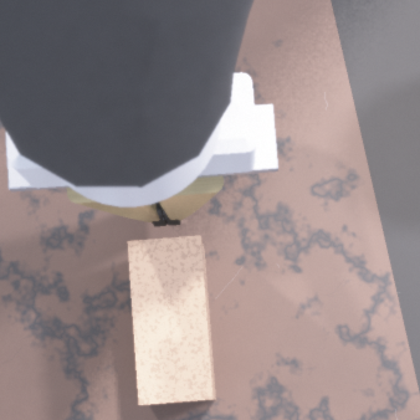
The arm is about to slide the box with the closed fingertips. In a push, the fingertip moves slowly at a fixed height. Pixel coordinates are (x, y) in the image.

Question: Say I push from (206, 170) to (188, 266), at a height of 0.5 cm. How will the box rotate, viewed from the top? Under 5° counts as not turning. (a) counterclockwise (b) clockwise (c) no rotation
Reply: c

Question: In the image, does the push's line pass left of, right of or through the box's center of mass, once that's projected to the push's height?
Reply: Through it
